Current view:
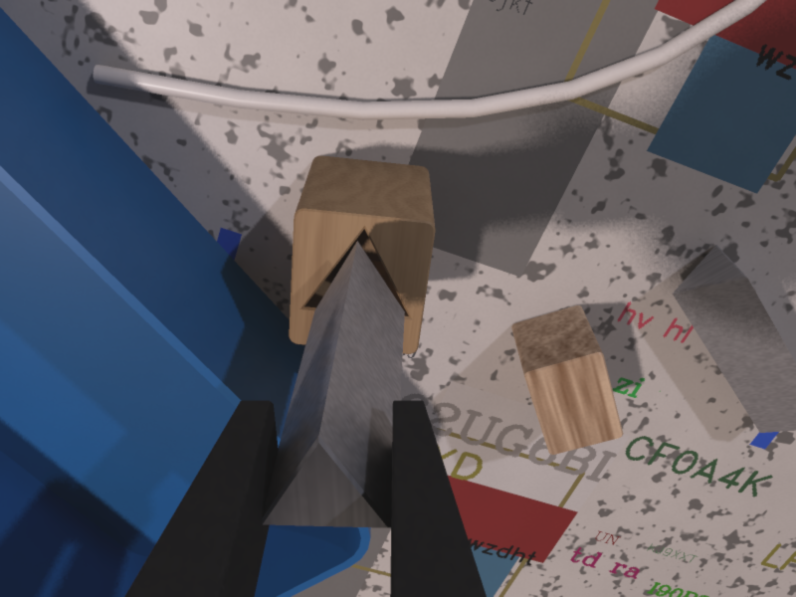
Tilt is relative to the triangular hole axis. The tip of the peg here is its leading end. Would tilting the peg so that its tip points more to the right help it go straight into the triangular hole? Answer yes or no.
no
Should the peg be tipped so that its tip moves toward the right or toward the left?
Its tip should move toward the left.
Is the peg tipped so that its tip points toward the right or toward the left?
Its tip points toward the right.
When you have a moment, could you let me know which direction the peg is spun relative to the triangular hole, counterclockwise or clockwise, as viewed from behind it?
Counterclockwise
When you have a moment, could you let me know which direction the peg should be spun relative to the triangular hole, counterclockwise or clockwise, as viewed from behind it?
Clockwise
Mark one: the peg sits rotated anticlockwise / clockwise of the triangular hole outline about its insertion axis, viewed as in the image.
anticlockwise
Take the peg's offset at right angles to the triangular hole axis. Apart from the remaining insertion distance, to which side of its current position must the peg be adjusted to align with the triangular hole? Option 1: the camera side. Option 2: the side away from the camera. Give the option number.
2
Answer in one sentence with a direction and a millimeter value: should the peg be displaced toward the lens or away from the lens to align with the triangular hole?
It should be displaced 3.5 mm away from the lens.
